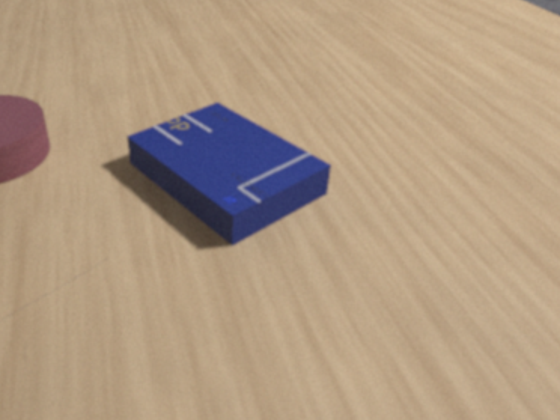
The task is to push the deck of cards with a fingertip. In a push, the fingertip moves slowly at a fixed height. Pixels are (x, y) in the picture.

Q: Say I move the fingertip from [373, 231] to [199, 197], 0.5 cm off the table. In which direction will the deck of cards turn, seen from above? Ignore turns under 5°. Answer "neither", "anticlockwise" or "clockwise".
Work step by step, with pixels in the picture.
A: In the picture, it goes mostly left.
The center of mass is at [224, 164]. Projected to the push's height, it's at [223, 169].
The push's line passes below the center of mass.
Pushing left, below the center of mass, turns it clockwise.
Answer: clockwise
